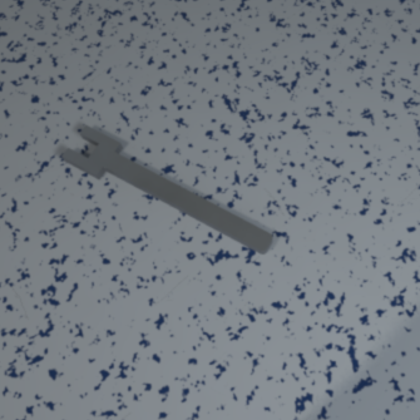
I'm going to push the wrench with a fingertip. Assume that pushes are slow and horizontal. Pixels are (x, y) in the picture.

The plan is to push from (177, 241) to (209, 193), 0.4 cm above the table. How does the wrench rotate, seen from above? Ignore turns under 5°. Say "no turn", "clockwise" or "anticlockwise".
anticlockwise
